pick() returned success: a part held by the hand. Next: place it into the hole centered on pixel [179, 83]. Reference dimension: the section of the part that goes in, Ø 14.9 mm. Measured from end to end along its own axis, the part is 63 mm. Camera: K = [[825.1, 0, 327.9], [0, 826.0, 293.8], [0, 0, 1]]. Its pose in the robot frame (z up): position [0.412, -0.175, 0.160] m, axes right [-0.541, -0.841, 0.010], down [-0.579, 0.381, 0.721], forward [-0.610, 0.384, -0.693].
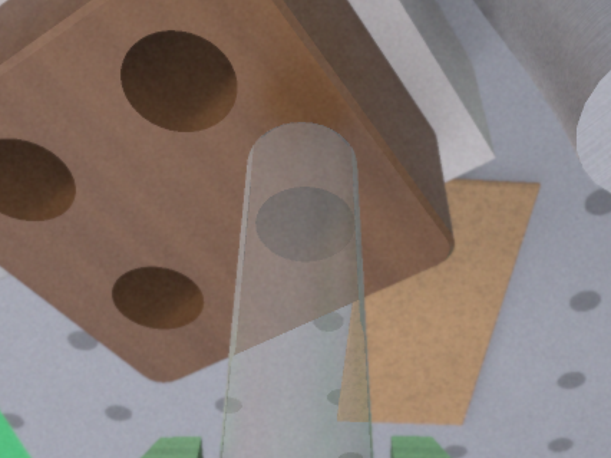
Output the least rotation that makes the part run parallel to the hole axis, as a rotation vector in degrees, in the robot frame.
[0, 0, 0]
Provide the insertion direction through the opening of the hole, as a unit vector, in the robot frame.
[0.00, 0.00, -1.00]
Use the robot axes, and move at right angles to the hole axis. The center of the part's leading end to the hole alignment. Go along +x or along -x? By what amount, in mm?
16 mm +x
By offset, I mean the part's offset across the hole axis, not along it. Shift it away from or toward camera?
Toward
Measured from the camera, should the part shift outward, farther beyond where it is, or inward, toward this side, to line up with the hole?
Inward
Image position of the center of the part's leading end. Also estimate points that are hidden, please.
(302, 164)
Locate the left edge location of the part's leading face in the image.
(253, 157)
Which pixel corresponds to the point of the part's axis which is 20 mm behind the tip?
(300, 266)
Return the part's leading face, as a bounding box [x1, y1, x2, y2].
[253, 122, 351, 201]
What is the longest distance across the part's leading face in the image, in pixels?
98
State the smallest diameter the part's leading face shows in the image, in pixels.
79
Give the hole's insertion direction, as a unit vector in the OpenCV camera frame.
[-0.01, -0.72, 0.69]
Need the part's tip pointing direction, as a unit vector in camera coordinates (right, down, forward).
[-0.01, -0.72, 0.69]
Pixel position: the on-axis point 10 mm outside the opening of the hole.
(170, 127)
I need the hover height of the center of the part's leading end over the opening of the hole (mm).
7
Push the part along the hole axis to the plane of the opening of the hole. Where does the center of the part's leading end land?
(303, 135)
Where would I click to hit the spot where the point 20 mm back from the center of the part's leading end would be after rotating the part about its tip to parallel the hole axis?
(300, 266)
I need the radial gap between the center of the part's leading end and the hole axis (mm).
18
